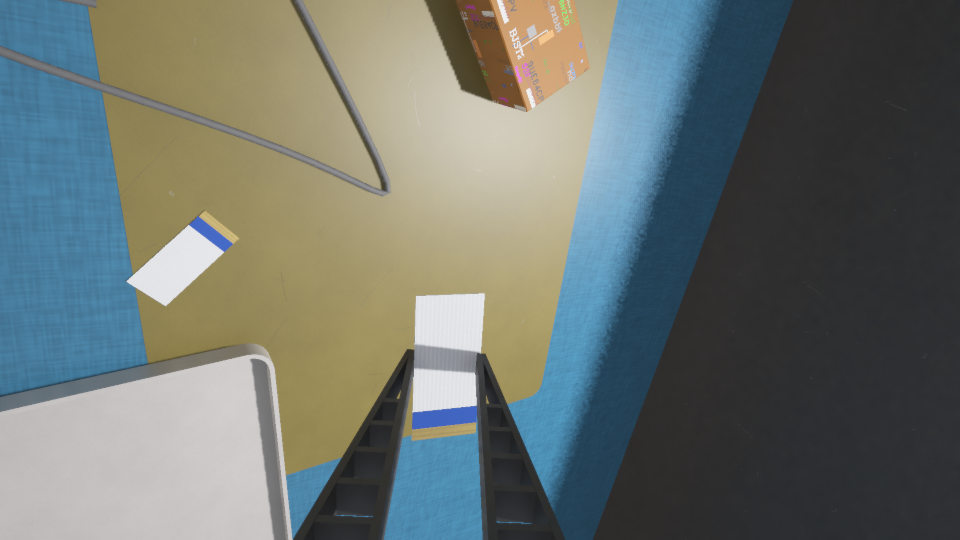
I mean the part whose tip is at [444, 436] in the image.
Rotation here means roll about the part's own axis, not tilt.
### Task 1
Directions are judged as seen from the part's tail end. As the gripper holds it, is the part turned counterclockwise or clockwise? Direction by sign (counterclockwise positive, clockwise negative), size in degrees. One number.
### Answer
15

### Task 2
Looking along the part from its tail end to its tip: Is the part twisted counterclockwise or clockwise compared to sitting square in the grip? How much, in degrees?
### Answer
Counterclockwise, 15°

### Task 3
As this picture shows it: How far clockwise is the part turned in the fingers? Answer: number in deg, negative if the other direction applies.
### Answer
-15
